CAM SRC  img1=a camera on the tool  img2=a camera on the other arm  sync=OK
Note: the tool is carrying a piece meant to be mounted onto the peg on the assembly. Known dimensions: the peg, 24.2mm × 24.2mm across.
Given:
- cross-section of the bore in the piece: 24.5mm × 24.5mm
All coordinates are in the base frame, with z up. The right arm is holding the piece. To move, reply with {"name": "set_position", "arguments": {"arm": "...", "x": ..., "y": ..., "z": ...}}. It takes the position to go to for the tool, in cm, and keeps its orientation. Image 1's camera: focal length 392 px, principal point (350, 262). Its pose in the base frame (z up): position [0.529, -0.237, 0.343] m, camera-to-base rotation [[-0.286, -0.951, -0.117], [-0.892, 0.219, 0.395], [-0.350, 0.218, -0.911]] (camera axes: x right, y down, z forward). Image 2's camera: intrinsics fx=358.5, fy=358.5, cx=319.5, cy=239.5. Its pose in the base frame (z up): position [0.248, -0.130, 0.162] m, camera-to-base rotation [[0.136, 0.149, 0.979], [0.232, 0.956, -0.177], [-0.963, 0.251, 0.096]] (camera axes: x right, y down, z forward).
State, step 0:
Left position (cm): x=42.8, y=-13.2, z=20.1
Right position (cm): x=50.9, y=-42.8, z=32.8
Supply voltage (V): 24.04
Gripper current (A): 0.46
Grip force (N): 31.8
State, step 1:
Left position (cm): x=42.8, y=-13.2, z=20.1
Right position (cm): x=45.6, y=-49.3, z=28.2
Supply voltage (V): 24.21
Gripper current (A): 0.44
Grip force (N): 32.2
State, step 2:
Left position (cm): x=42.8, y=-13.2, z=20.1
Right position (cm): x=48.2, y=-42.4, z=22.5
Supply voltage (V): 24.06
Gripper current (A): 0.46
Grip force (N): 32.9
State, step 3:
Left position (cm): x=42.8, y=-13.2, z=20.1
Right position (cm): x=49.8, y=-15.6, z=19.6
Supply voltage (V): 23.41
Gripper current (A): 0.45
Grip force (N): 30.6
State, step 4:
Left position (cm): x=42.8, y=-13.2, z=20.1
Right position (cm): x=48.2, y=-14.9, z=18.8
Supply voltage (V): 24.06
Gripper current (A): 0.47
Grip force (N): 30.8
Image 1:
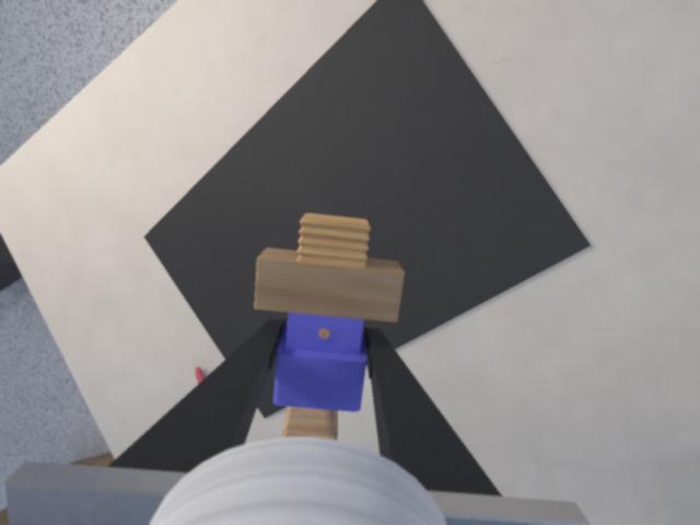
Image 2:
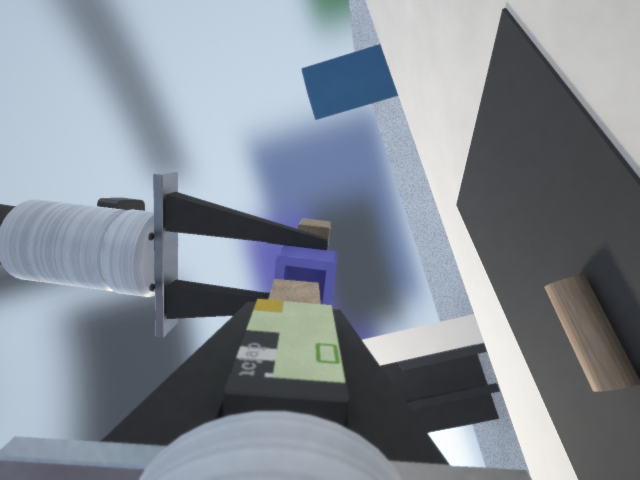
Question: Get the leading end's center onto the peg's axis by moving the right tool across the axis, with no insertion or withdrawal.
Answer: {"name": "set_position", "arguments": {"arm": "right", "x": 48.2, "y": -14.8, "z": 19.3}}

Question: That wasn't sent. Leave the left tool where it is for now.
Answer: {"name": "set_position", "arguments": {"arm": "left", "x": 42.8, "y": -13.2, "z": 20.1}}
